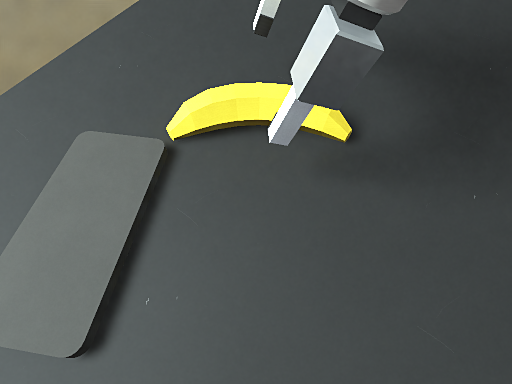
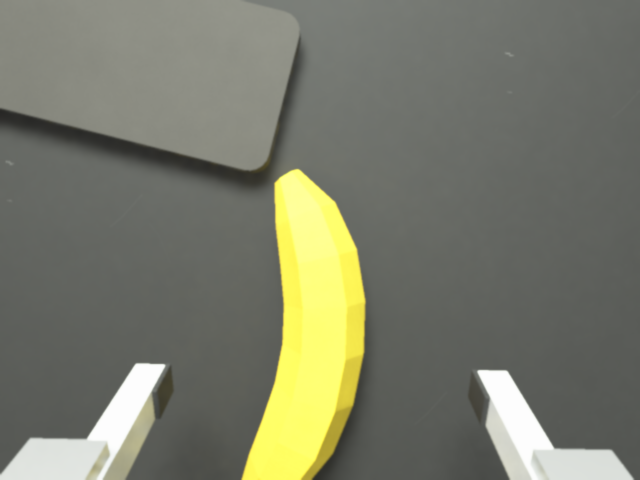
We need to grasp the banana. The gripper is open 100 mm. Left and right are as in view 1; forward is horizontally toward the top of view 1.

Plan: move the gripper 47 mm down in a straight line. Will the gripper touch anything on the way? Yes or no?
Yes
